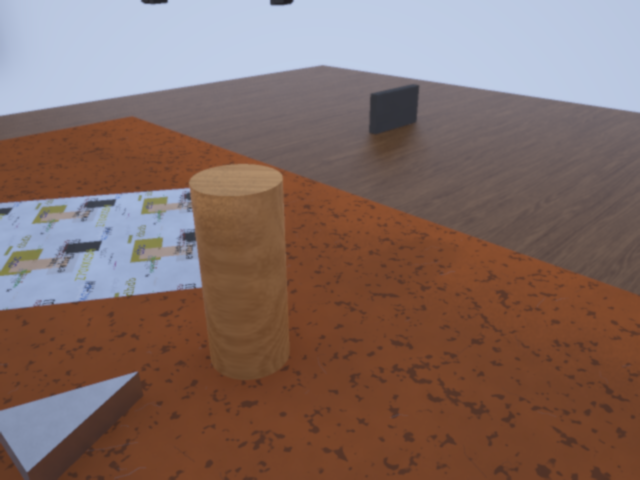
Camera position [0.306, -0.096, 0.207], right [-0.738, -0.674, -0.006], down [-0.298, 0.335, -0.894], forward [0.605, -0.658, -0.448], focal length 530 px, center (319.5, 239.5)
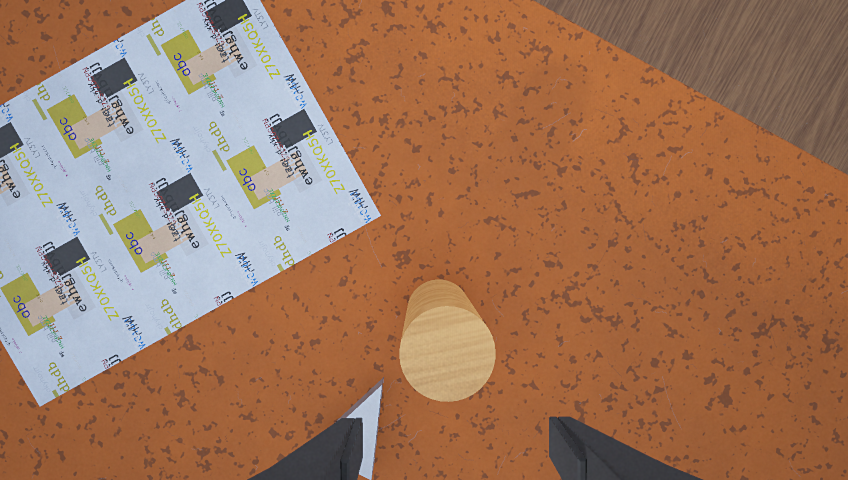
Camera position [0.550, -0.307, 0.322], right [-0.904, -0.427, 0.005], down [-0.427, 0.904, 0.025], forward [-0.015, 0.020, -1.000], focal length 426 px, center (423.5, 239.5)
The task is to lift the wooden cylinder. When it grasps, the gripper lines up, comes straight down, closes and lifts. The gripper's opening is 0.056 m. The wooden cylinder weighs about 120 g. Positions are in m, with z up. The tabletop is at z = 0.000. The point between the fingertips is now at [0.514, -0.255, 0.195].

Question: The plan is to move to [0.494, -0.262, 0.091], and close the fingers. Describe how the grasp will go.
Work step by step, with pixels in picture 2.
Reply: Open fingertips: [428, 349] and [531, 349]
Their height above the table: 0.091 m
Way in: a finger hits the wooden cylinder at [425, 373].
Answer: A finger hits the wooden cylinder on the way in.

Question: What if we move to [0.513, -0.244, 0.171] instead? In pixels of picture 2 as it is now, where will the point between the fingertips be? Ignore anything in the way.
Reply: [440, 432]

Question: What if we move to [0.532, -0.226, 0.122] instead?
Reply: [384, 401]

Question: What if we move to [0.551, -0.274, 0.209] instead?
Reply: [364, 341]

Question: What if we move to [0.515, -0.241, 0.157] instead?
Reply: [431, 421]

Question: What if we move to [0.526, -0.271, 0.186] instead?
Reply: [442, 364]

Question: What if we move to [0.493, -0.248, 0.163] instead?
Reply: [490, 436]
